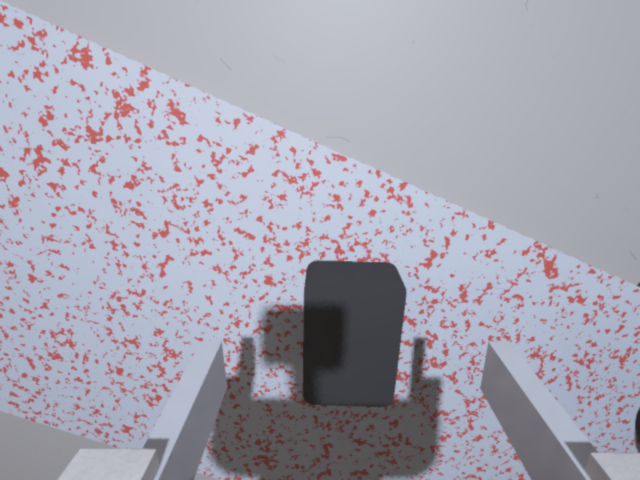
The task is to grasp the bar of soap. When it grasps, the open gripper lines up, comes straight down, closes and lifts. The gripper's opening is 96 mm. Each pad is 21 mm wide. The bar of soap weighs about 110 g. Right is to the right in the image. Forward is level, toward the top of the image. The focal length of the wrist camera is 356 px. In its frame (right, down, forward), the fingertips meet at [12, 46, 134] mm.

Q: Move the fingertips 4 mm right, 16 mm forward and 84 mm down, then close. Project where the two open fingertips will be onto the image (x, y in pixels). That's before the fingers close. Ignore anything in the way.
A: [269, 245] and [434, 244]

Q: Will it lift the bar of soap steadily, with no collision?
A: No.
